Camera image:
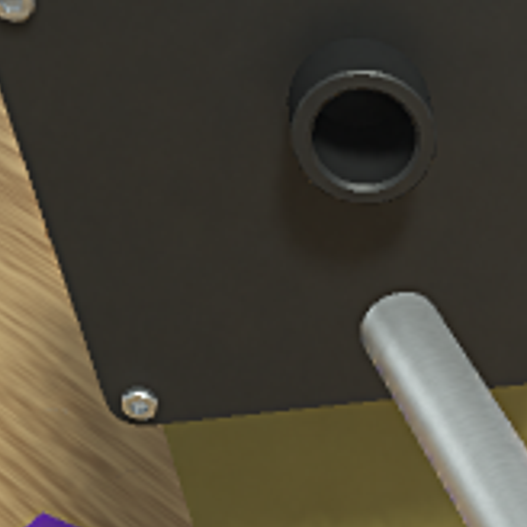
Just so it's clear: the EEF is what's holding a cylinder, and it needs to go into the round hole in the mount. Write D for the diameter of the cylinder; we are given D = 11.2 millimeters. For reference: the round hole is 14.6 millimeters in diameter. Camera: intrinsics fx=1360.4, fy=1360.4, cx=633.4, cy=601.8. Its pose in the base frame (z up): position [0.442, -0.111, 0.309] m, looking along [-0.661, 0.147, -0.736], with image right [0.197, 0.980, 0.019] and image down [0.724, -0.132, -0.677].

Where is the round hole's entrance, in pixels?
(364, 141)

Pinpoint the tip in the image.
(399, 327)

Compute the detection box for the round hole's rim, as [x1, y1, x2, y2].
[312, 92, 416, 187]

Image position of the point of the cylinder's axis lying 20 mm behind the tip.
(450, 410)

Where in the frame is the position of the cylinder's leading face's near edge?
(395, 293)

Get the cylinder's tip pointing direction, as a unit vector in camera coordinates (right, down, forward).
[-0.43, -0.66, 0.61]

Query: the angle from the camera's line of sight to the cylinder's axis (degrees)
38

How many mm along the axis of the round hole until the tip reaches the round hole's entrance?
24 mm

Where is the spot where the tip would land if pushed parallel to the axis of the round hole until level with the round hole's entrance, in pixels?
(386, 232)

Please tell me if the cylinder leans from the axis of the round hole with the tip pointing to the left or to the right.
left

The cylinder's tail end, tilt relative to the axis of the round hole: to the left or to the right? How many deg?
14 deg right

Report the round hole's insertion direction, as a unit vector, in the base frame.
[-1.00, 0.00, 0.00]

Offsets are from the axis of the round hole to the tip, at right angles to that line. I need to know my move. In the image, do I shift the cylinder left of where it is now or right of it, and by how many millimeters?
Left of it, 1 mm

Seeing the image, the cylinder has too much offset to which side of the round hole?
The right

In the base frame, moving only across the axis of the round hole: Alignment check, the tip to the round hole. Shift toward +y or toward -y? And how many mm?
1 mm -y

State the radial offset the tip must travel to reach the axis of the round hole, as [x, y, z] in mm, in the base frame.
[0.0, -1.3, 14.9]

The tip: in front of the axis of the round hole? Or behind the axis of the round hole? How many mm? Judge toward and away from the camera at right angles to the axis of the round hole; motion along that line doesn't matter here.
15 mm behind

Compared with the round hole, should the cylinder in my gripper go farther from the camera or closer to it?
It should go closer to the camera.
